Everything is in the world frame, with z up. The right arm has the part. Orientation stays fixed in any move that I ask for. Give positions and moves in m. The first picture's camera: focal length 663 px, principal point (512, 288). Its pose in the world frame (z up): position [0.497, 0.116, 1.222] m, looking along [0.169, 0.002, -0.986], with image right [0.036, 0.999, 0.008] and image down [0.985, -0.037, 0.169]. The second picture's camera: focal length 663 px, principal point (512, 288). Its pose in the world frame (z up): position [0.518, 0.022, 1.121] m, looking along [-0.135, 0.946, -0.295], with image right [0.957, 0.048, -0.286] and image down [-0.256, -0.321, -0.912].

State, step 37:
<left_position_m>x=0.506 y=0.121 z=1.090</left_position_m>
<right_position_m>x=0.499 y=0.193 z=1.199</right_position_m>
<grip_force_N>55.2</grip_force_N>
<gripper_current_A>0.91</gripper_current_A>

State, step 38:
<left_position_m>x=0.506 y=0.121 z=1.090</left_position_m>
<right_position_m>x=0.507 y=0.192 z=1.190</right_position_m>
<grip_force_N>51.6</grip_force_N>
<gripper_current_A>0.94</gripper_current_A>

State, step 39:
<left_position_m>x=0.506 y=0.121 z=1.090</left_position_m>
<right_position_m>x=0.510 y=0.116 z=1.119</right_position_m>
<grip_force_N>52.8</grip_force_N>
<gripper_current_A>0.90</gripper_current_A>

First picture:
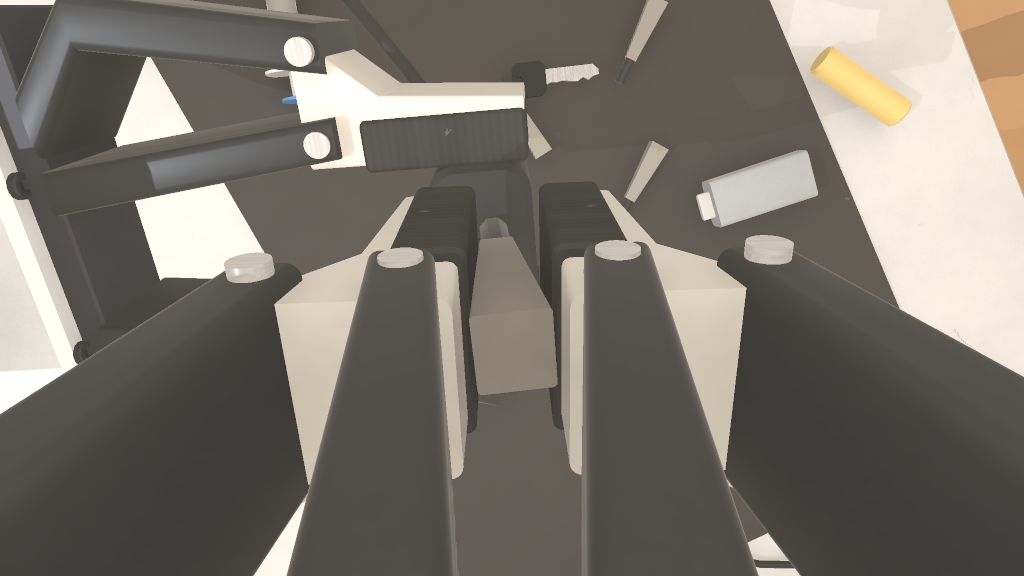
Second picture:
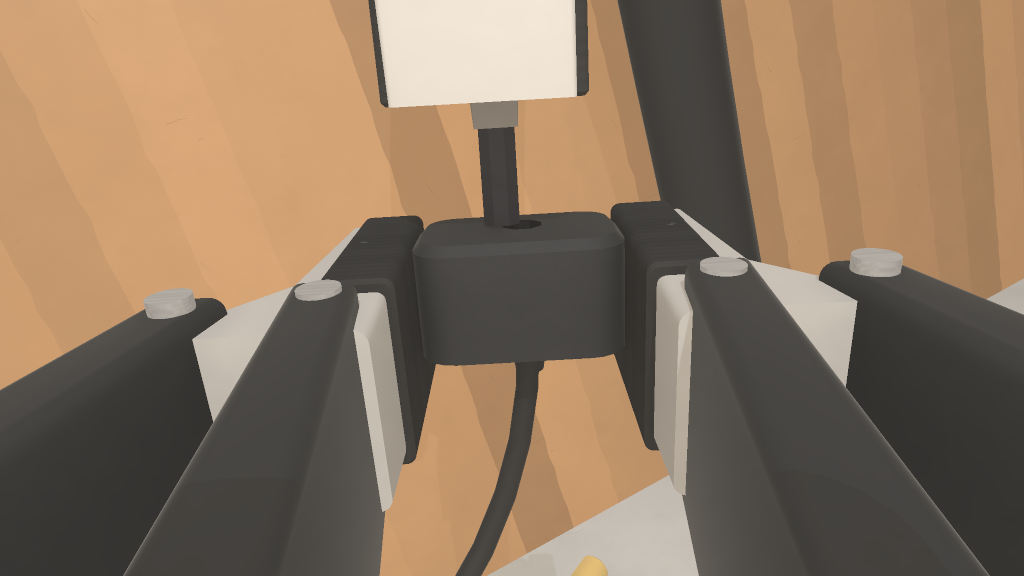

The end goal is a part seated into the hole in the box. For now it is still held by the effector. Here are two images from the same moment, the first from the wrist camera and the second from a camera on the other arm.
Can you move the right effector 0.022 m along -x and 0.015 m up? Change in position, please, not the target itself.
x=-0.022 y=0.000 z=0.015
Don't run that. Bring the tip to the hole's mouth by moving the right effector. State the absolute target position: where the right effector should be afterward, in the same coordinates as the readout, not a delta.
x=0.513 y=0.116 z=1.118
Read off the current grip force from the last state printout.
52.8 N
